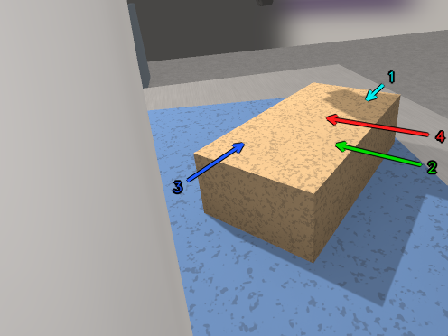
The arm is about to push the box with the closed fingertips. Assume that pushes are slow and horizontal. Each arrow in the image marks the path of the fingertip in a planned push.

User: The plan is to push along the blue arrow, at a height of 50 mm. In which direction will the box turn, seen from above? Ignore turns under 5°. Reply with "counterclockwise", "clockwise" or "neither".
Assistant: clockwise
